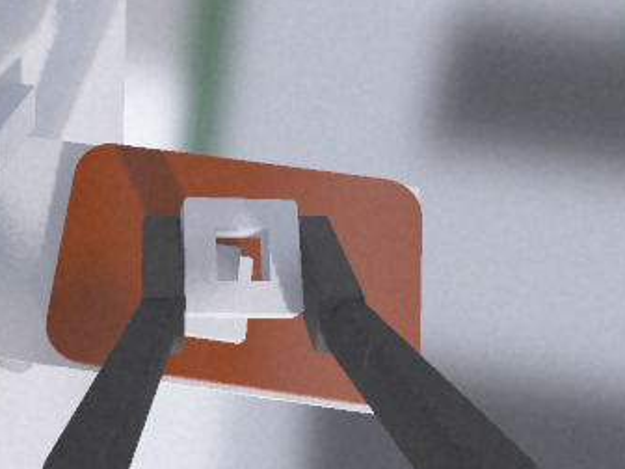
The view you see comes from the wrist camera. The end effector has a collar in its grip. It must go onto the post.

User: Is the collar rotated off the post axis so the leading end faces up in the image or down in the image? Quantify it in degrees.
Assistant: up, 1°

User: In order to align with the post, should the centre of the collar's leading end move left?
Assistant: yes

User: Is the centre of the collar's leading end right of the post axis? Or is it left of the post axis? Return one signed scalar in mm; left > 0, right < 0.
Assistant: -2.6

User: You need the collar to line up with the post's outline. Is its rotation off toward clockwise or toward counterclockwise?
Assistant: It's off toward counterclockwise.

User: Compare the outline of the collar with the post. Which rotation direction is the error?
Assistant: Counterclockwise

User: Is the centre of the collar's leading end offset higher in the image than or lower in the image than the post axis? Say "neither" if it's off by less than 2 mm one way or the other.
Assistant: lower

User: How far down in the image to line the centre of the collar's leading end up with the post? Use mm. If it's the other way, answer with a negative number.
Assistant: -2.7

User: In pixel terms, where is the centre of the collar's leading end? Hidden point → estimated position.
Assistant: (236, 262)

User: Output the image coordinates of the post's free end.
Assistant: (218, 264)

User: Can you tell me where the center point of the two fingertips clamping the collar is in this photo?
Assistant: (234, 241)

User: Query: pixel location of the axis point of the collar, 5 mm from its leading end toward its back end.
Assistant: (240, 257)

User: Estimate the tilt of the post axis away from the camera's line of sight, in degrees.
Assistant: 14°

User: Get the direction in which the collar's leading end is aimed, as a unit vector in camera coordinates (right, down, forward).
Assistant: [-0.08, 0.30, 0.95]

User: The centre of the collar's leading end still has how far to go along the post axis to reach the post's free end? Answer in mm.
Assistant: Hard to tell when looking along the axis: about 2 to 20 mm. A side view would settle it.

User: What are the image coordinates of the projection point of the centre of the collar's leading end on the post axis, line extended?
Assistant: (224, 251)

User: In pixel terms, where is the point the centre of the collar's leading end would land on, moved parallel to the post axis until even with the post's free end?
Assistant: (229, 274)
